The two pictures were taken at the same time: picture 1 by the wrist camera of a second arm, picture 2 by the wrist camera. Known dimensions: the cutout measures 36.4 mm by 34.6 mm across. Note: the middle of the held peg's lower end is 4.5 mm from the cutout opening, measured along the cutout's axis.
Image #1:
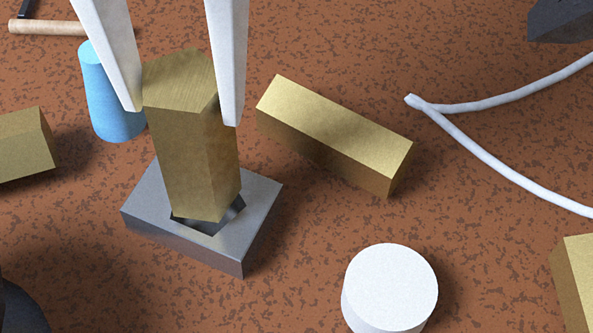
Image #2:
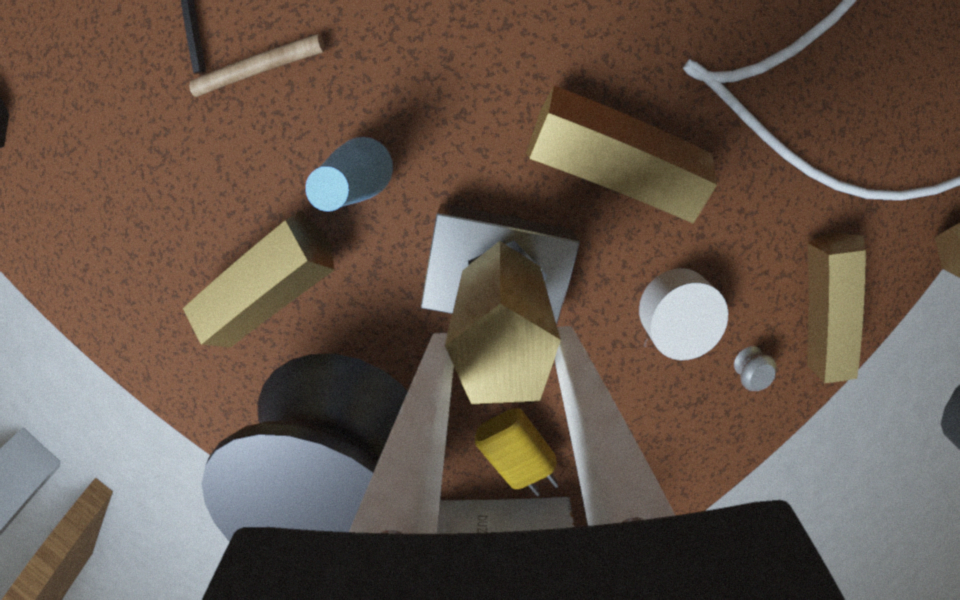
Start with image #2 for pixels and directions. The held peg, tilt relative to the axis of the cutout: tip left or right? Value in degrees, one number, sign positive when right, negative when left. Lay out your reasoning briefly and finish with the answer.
Tip at [501, 280]
50 mm back along its center line: [502, 324]
If it were straight, that would be at [505, 330]
The difference has a component of 2.1 px left
At about 2.87 px/mm, that's 2.1 / 2.87 = 0.7 mm
Its tail end leans asin(0.7 / 50) = 1° that way, so its tip points right
Answer: 1

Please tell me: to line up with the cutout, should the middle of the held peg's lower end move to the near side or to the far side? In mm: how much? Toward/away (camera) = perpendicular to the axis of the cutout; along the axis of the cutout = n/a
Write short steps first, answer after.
Image #2: tip at [501, 280], cutout at [505, 280]
Image #1: tip at [203, 193], cutout at [206, 201]
Let g be the gap along the axis, d the offset away from image #2's camera, and s the offset to the right in image #2
s ≈ -1.4 mm
In image #2 it looks -0.2 mm out along the axis: 0.35 g + 0.94 d + 0.01 s = -0.2
In image #1 it looks 4.1 mm out along the axis: 0.5 g - 0.81 d - 0.32 s = 4.1
Solving: g = 4.4 mm, d = -1.8 mm
Answer: Far side, 1.8 mm

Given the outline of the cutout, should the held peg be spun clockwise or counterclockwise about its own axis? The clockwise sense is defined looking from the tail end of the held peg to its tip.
Clockwise

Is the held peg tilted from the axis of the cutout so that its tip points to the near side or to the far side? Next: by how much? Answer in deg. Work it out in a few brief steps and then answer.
Tip at [501, 280]
50 mm back along its center line: [502, 324]
If it were straight, that would be at [505, 330]
The difference has a component of 6.2 px to the near side
At about 2.59 px/mm, that's 6.2 / 2.59 = 2.4 mm
Its tail end leans asin(2.4 / 50) = 3° that way, so its tip points to the far side
Answer: Far side, 3 degrees
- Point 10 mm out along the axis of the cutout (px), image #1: [204, 190]
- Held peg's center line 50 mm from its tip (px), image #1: [190, 126]
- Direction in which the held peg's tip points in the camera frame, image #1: [-0.01, 0.57, 0.82]
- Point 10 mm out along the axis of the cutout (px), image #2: [505, 288]
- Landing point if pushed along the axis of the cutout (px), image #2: [501, 277]
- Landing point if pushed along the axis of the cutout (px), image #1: [204, 197]

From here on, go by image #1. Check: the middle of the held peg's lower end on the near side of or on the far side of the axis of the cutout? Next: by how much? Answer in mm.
Far side, 2.2 mm
